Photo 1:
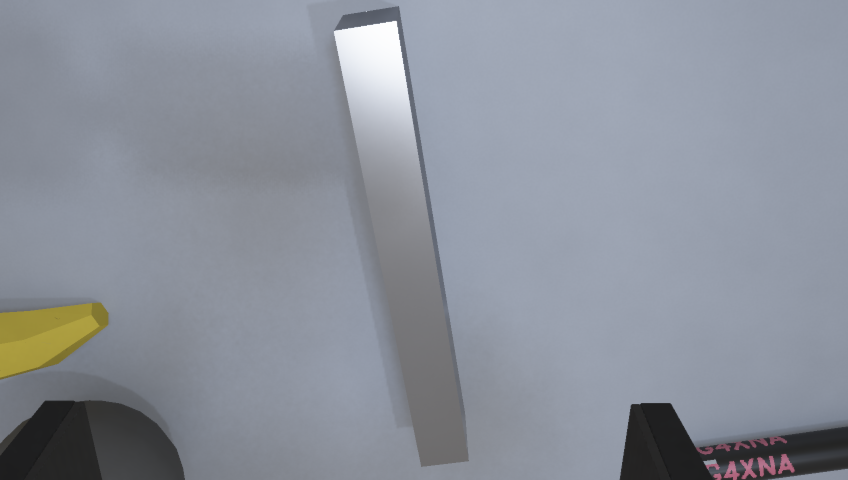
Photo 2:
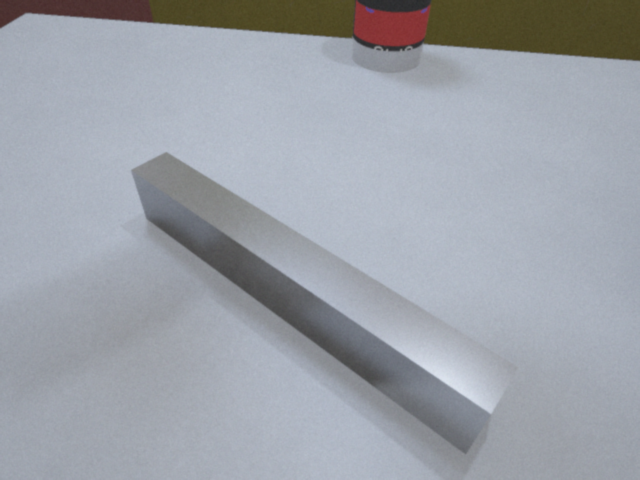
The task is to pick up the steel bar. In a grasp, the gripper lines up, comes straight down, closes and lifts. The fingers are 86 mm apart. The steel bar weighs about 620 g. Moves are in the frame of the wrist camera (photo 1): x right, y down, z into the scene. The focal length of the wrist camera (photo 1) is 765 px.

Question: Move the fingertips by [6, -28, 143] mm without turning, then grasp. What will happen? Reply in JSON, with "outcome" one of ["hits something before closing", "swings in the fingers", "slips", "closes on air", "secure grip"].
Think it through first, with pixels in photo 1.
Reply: Open fingertips: [288, 263] and [533, 264]
Their height above the table: 11 mm
Way in: clear.
The fingers overlap it by 17 mm from their tips.
Width at the pads: 21 mm
Once gripped, the pads press on it head-on.
Weight: about 620 g
Center of mass: [411, 256], 5 mm horizontally from the middle of where it's gripped
The pads can hold that.
Answer: {"outcome": "secure grip"}

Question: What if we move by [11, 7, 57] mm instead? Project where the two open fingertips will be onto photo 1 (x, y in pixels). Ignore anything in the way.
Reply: [245, 420] and [604, 421]

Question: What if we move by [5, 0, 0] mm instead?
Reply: [130, 457] and [654, 459]
